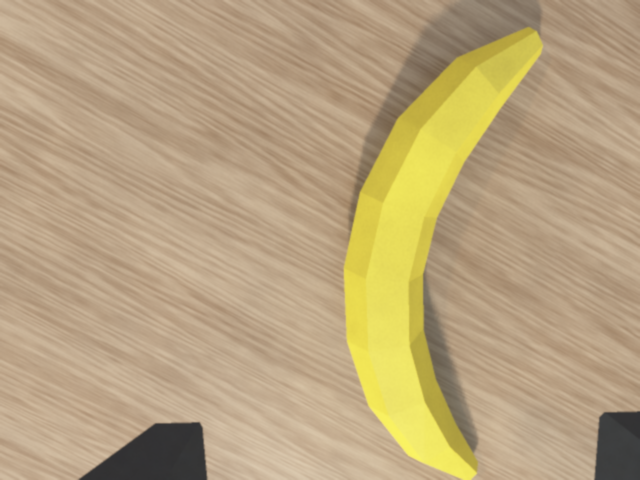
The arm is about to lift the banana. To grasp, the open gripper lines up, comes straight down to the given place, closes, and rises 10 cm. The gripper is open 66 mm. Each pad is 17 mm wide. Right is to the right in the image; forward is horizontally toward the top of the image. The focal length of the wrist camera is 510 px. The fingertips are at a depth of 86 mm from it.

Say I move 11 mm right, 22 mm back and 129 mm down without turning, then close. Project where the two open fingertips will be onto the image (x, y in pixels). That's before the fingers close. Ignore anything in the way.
(306, 319) and (461, 314)

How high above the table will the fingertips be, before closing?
13 mm

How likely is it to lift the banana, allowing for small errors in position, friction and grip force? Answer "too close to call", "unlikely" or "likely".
too close to call

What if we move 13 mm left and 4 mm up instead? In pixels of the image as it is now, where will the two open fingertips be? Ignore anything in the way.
(123, 477) and (530, 468)
